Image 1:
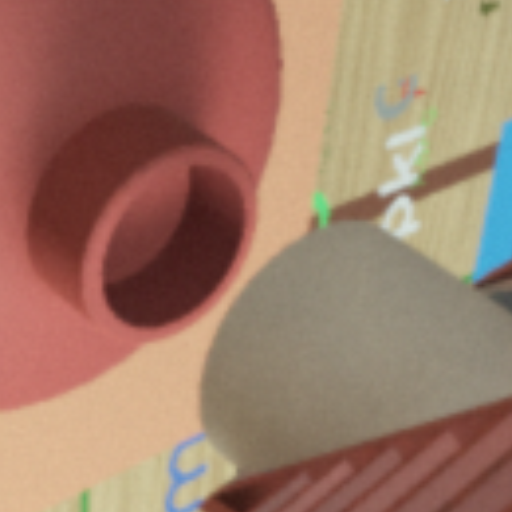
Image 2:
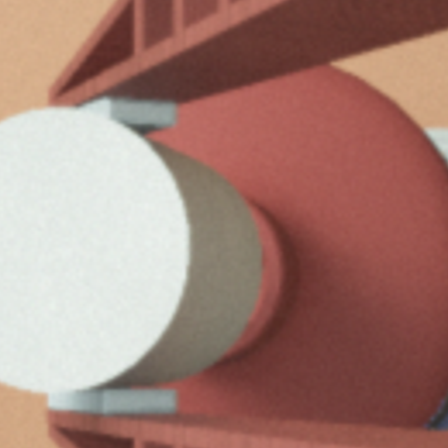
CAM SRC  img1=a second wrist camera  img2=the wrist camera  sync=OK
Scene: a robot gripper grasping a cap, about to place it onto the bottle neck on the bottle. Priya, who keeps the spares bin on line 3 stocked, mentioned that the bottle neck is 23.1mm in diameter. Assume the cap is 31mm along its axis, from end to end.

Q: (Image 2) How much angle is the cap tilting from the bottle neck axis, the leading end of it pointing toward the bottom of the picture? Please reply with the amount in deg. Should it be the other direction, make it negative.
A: 0

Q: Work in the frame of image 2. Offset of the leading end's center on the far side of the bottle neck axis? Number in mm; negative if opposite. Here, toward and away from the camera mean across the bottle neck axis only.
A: 0.2

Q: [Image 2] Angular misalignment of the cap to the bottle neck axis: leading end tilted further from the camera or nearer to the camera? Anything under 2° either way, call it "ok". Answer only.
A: ok
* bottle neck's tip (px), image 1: x=175, y=248
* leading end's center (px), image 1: x=305, y=344
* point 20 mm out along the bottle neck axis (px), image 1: x=301, y=342
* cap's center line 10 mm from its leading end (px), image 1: x=374, y=396
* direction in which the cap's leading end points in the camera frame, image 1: [-0.67, -0.54, 0.51]
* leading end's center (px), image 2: x=147, y=267
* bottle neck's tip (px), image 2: x=195, y=274
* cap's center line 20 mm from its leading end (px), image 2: x=90, y=257
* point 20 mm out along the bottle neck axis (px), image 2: x=150, y=266
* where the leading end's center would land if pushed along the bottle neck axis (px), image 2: x=193, y=276
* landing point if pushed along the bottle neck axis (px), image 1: x=177, y=249

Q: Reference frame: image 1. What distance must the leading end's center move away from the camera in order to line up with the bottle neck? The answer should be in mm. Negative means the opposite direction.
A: -0.3
